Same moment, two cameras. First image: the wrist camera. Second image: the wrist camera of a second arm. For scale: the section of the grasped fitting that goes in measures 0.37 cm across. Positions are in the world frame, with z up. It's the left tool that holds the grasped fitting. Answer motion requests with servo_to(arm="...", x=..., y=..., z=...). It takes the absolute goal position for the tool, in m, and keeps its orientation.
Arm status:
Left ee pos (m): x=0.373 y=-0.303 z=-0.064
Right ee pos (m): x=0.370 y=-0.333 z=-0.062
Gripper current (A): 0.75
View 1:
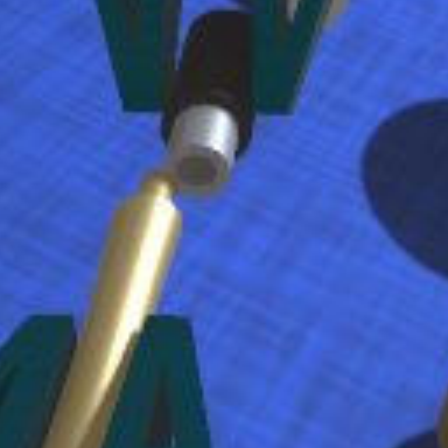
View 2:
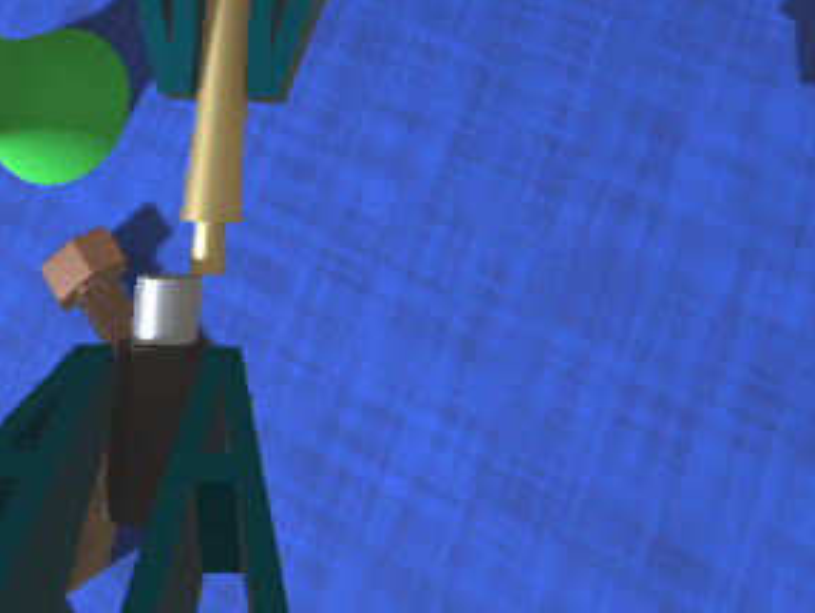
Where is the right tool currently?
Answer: x=0.370 y=-0.333 z=-0.062
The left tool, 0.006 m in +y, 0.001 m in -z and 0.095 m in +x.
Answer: servo_to(arm="left", x=0.468, y=-0.297, z=-0.065)
